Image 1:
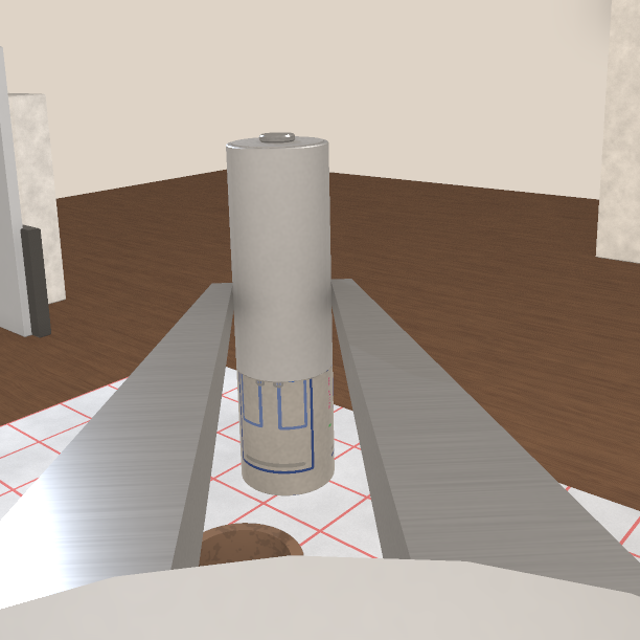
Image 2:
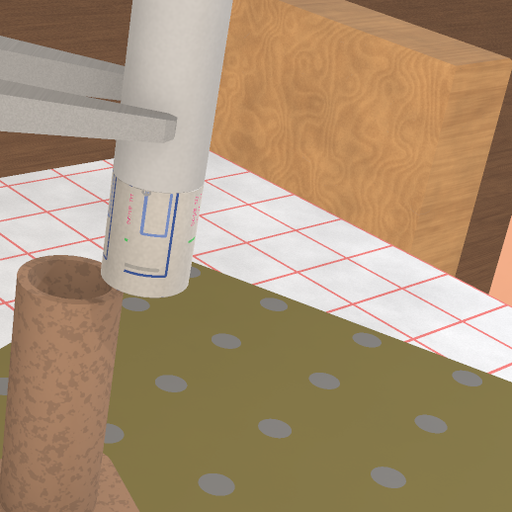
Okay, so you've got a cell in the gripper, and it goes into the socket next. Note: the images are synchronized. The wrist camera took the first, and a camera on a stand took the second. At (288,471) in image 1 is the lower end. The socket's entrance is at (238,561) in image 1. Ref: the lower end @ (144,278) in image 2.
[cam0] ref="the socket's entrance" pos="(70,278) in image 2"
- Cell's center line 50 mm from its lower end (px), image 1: (279,223)
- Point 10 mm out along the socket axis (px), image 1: (236,511)
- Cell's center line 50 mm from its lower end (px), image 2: (177,40)
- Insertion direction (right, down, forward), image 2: [-0.12, 0.88, 0.46]
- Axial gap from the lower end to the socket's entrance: 7.7 mm
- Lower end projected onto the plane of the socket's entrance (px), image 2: (140,310)
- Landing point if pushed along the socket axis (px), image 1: (289,506)
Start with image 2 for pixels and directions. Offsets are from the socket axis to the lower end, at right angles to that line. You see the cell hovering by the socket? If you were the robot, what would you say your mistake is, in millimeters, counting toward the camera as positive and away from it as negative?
+11.0 mm
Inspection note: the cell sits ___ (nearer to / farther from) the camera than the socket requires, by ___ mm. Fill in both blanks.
Nearer to, 11.0 mm
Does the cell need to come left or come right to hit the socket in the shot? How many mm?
Left, 15.5 mm
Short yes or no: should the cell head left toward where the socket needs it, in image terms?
Yes
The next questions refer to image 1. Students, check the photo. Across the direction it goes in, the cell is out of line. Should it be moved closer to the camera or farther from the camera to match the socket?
Closer
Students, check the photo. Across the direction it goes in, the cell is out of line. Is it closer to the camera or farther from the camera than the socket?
Farther
